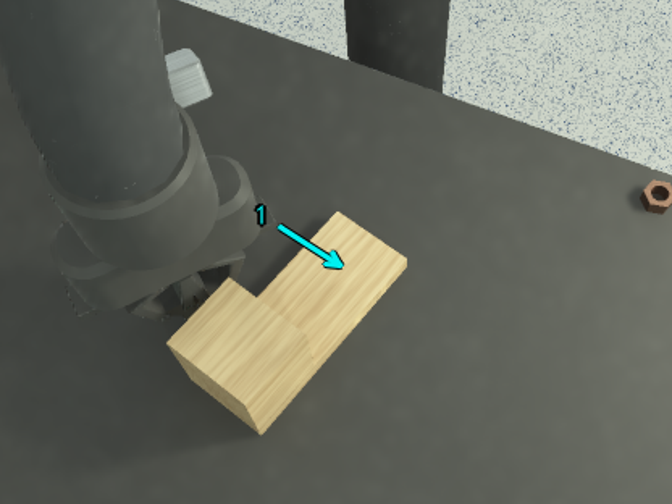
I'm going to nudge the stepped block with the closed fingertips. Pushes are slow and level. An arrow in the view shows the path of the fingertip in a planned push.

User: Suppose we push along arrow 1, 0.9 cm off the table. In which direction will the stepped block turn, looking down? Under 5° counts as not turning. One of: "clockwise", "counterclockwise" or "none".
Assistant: clockwise
